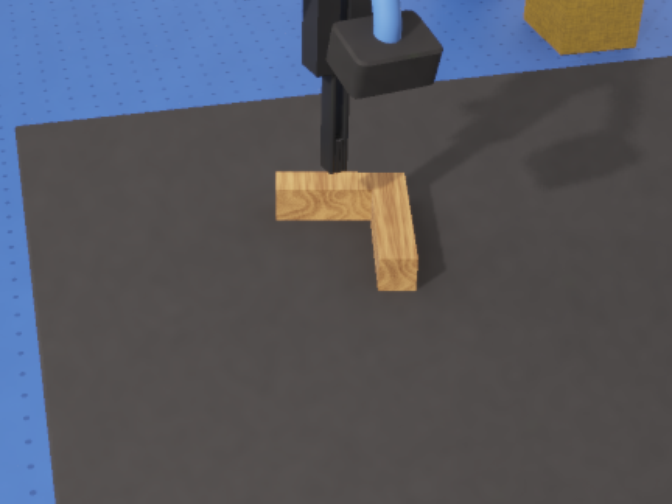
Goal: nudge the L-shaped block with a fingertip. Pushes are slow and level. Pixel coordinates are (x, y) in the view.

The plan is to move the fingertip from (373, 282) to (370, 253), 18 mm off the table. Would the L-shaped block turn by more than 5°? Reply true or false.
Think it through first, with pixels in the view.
In the view, it goes mostly up.
The center of mass is at (365, 216). Projected to the push's height, it's at (365, 206).
The push's line passes through the center of mass.
Pushing up, through the center of mass, slides it with almost no turn.
Answer: false
